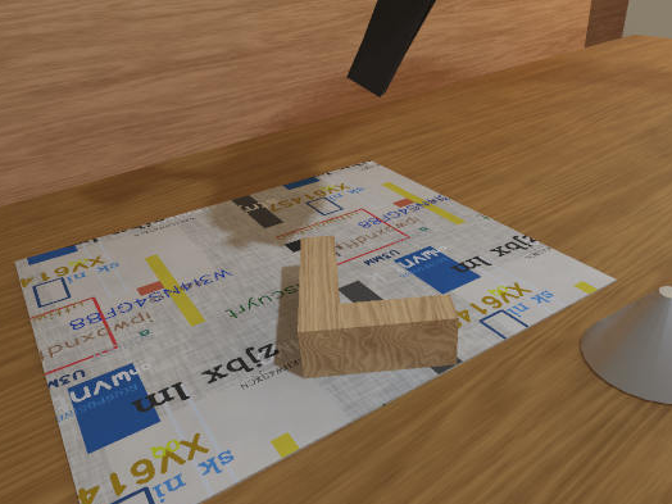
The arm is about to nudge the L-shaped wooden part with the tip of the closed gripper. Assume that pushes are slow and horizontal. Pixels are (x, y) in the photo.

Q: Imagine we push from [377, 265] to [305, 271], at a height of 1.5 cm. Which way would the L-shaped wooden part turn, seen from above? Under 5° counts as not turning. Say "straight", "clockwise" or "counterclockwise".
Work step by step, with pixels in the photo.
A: In the photo, it goes mostly left.
The center of mass is at [347, 311].
The push's line passes above the center of mass.
Pushing left, above the center of mass, turns it counterclockwise.
Answer: counterclockwise
